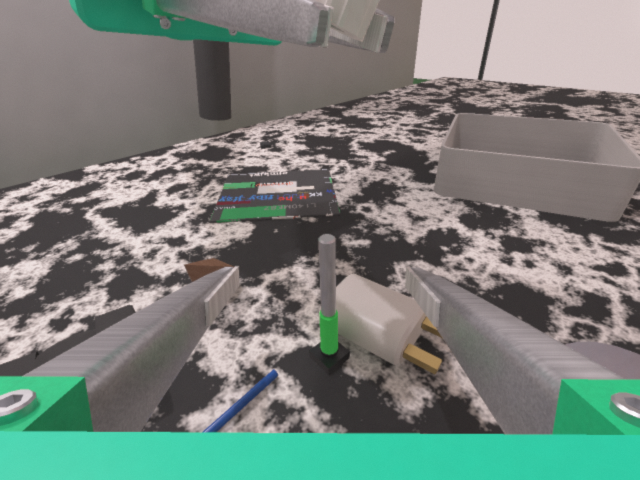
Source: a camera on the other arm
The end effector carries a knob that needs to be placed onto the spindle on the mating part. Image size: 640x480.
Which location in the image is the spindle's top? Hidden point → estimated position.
[326, 237]
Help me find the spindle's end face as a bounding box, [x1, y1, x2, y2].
[320, 234, 333, 241]
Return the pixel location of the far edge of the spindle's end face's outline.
[326, 234]
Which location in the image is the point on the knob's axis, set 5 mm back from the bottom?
[340, 6]
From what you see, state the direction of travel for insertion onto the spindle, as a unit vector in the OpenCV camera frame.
[0.03, 0.83, 0.55]
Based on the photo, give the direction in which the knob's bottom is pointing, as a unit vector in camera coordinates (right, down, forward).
[-0.39, 0.81, 0.44]
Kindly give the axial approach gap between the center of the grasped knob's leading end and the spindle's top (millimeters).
69 mm
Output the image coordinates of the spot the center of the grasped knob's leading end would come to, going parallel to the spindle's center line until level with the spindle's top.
[334, 233]
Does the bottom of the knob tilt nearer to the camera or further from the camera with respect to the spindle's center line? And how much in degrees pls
Nearer, 6°
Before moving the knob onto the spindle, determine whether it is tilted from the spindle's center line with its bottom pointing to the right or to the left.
Left
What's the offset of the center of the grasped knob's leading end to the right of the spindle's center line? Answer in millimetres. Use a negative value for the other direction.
3
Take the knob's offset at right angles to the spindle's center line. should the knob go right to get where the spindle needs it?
no
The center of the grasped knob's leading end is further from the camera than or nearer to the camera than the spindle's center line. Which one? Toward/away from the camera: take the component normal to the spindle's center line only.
Further
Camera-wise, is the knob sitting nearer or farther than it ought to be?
farther
